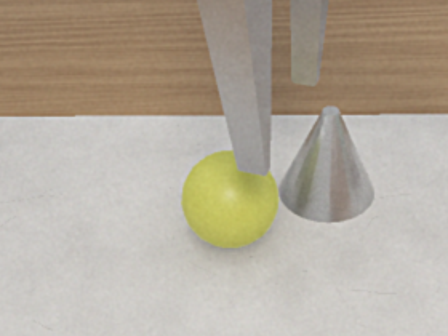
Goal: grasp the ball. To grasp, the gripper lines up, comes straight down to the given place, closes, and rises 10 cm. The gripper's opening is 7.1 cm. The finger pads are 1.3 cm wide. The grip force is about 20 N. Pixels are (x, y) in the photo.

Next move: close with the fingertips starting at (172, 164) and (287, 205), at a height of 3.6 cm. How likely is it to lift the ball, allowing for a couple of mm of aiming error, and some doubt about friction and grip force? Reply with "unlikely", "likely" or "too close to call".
too close to call
